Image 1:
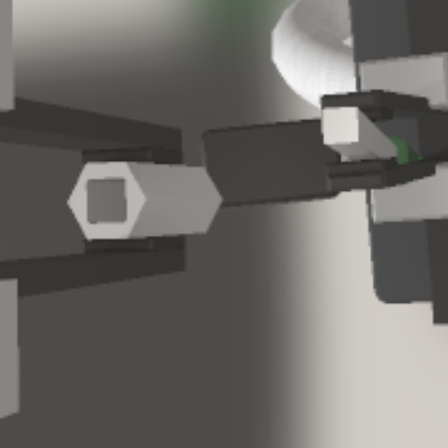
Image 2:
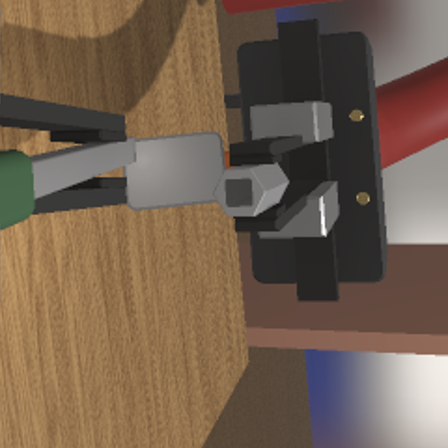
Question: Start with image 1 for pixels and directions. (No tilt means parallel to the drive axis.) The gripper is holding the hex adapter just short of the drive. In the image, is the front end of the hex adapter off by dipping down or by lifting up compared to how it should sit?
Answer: up
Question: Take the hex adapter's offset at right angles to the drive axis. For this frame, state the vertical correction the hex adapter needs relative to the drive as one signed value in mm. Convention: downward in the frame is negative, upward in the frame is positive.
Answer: +13.1 mm
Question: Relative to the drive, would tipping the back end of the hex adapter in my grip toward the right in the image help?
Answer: Yes
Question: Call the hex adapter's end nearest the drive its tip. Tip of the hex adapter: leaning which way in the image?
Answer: Right
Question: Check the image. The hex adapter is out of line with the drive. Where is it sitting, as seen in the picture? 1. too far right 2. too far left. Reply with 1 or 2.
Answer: 2
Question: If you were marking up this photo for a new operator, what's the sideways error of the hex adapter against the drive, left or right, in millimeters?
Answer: Left, 27.4 mm
